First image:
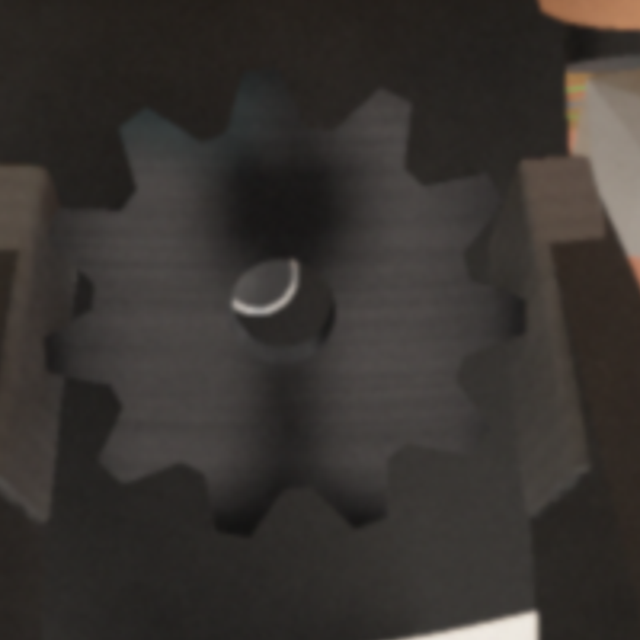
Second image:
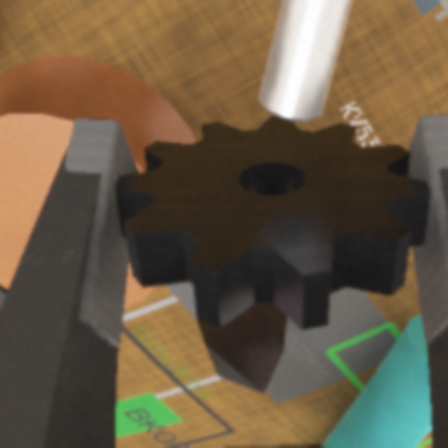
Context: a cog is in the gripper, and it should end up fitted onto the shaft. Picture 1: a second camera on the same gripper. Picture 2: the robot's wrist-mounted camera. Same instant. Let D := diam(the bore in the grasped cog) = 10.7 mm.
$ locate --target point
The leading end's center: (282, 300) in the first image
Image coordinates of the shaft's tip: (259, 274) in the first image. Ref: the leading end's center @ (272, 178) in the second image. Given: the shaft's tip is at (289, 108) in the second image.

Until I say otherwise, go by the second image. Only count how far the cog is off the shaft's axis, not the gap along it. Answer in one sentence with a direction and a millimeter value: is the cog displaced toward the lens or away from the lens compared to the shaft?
It is displaced 1.8 mm toward the lens.
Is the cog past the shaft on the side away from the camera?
No
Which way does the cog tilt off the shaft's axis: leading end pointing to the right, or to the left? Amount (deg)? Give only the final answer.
14° left
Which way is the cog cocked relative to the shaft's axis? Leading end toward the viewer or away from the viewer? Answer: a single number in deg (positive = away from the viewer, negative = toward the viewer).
-2
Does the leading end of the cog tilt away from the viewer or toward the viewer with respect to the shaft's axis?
toward
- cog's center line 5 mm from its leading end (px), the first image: (281, 306)
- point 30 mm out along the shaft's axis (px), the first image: (330, 304)
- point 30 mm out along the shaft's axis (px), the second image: (247, 259)
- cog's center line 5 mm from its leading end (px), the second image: (272, 204)
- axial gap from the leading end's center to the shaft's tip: 11.7 mm
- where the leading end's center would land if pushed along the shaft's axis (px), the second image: (289, 113)
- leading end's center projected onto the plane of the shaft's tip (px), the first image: (259, 289)
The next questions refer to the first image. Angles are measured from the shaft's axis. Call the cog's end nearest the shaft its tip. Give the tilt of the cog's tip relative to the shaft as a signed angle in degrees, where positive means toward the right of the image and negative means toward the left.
+14°
